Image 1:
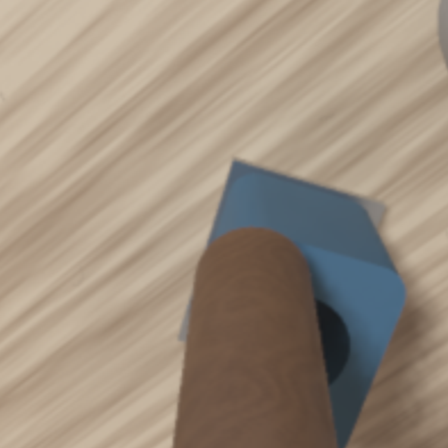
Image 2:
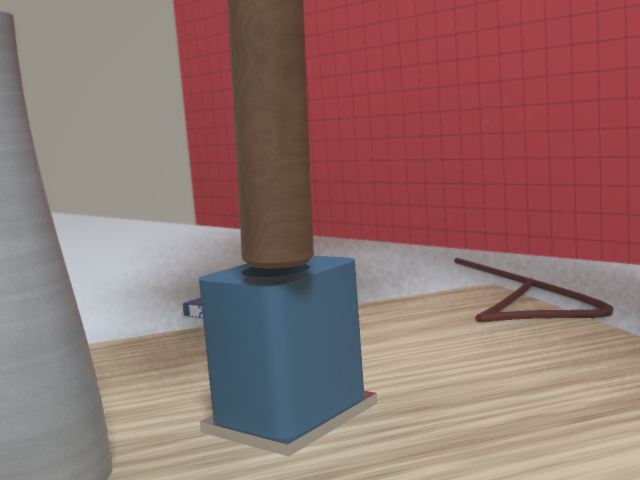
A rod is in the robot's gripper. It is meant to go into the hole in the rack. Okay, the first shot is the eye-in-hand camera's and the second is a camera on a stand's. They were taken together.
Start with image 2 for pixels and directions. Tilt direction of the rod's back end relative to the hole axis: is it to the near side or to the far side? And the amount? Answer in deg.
0°
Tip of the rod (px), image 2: (278, 262)
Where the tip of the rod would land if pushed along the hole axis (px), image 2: (279, 281)
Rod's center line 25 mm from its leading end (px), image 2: (274, 176)
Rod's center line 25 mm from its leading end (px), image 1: (253, 334)
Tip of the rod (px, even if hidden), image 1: (252, 278)
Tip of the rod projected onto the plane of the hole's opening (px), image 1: (251, 268)
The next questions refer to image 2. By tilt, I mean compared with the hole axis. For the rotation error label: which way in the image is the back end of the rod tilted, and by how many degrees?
Right, 2°
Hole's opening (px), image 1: (294, 347)
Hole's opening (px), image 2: (275, 269)
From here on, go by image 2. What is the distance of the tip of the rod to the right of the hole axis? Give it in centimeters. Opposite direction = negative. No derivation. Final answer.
0.09
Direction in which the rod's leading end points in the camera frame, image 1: [0.03, -0.43, 0.90]
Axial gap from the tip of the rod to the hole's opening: 0.55 cm
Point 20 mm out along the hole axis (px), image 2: (270, 206)
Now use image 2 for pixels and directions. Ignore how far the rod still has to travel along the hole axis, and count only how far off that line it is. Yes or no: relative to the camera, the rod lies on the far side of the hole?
No
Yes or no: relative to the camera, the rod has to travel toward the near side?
No
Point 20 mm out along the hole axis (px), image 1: (303, 393)
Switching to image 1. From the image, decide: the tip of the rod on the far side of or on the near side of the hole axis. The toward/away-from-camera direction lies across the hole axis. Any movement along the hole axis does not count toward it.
Near side
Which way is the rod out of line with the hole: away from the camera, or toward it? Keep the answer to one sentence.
It is out of line toward the camera.
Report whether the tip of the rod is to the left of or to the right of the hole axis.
Left
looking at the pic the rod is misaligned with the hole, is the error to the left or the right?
to the left
